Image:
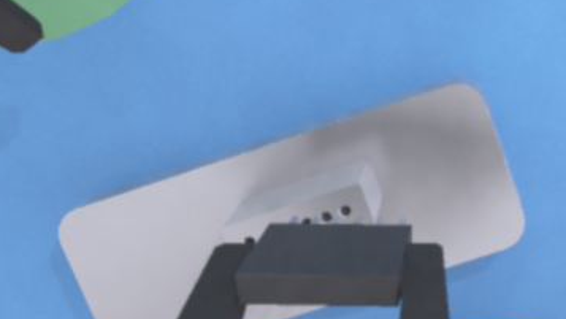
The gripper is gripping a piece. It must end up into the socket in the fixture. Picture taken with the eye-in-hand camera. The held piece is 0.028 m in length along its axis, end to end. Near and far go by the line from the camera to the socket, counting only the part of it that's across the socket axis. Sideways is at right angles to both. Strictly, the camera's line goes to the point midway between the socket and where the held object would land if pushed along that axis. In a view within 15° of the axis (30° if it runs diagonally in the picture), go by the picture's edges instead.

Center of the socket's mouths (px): (297, 227)
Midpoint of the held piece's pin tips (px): (348, 220)
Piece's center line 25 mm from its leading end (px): (320, 282)
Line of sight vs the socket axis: 22 degrees
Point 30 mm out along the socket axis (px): (261, 297)
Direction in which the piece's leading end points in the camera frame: [0.04, -0.24, 0.97]
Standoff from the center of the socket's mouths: 8.6 mm
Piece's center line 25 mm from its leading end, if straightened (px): (327, 279)
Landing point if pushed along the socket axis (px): (355, 203)
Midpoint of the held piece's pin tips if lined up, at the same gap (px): (288, 244)
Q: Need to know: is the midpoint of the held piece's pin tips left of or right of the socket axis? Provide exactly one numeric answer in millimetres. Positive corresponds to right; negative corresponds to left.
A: 7.4
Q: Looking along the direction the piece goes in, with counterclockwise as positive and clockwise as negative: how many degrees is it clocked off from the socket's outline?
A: -19°
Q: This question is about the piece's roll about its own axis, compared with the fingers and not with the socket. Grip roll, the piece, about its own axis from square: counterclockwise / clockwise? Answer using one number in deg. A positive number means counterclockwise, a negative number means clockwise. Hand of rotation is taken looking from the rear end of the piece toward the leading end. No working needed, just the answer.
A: 0
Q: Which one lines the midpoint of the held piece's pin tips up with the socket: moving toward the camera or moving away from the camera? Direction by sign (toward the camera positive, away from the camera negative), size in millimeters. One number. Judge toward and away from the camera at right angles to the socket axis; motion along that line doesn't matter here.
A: -7.9
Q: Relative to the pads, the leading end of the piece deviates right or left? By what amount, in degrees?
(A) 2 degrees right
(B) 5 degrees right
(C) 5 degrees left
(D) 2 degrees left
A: A
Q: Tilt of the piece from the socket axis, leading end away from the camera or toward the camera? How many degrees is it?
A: Toward, 2 degrees
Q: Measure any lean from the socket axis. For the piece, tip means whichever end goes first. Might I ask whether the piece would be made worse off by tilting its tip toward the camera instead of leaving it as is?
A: Yes
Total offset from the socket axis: 10.8 mm
